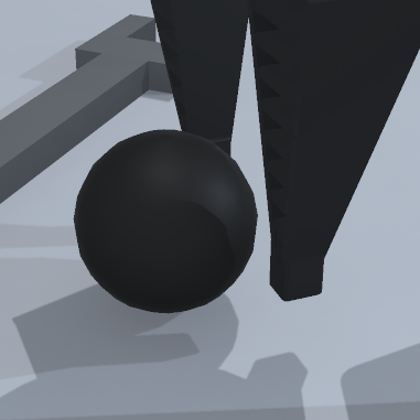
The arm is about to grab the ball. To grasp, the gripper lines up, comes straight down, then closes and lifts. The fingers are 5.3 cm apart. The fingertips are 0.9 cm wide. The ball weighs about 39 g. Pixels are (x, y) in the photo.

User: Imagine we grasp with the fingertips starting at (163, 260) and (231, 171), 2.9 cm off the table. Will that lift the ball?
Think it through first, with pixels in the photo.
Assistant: Way in: clear.
The fingers overlap it by 2.0 cm from their tips.
Width at the pads: 4.7 cm
Once gripped, the pads press on it about 15° from head-on.
Weight: about 39 g
Center of mass: (166, 221), 1.0 cm horizontally from the middle of where it's gripped
The pads can hold that.
Answer: Yes.
